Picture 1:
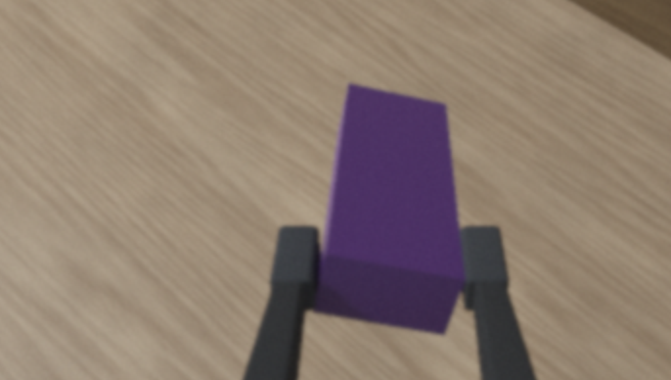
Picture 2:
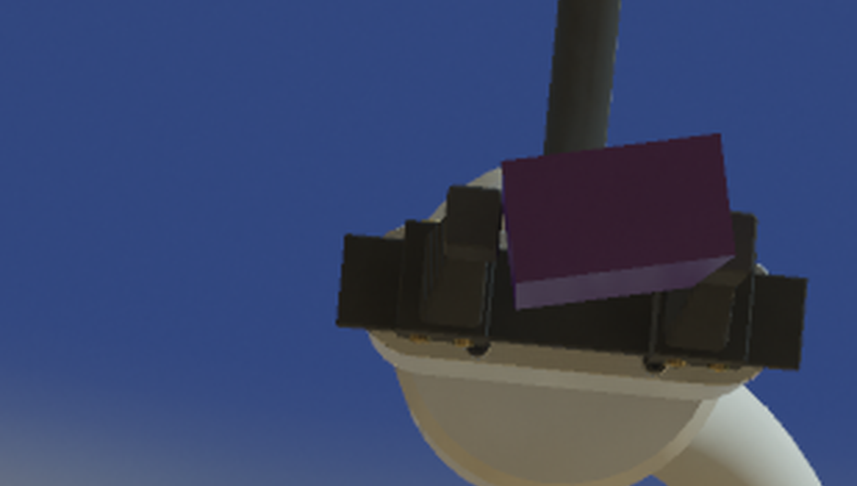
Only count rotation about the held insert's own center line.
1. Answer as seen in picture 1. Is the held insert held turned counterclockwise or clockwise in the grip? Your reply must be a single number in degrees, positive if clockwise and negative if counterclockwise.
13

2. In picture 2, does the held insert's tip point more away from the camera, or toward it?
Toward

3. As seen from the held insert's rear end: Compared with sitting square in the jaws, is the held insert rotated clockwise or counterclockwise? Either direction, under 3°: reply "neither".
Clockwise

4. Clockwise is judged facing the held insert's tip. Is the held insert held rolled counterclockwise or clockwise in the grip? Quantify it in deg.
13° counterclockwise

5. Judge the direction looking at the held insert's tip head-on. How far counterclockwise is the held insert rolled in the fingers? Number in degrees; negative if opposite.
13
